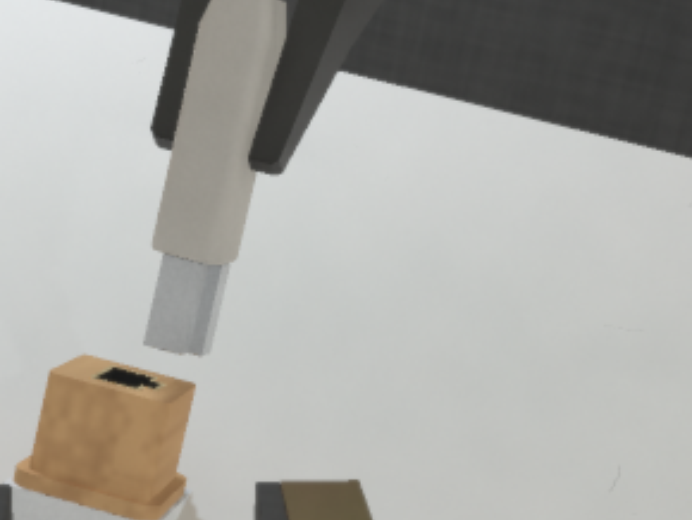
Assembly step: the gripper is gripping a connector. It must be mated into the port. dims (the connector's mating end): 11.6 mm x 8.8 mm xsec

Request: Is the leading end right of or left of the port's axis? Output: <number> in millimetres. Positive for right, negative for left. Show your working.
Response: Leading end at (173, 346), port at (124, 377)
Gap along the axis ≈ 7.1 mm
Pushed straight in, it lands at (164, 389)
Its miss has a component of 40.7 px right
Scale that way ≈ 6.23 px/mm
Offset = 40.7 / 6.23 = 6.5 mm
=> 6.5
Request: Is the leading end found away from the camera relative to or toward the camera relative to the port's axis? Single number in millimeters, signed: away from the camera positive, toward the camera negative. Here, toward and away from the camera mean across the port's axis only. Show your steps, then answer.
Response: Leading end at (173, 346), port at (124, 377)
Gap along the axis ≈ 7.1 mm
Pushed straight in, it lands at (164, 389)
Its miss has a component of 2.7 px toward the camera
Scale that way ≈ 1.27 px/mm
Offset = 2.7 / 1.27 = 2.1 mm
=> -2.1
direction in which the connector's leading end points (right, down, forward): [-0.21, 0.97, 0.13]
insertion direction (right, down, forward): [-0.21, 0.97, 0.13]
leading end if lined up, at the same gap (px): (134, 335)
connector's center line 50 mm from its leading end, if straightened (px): (243, 36)
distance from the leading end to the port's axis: 6.9 mm
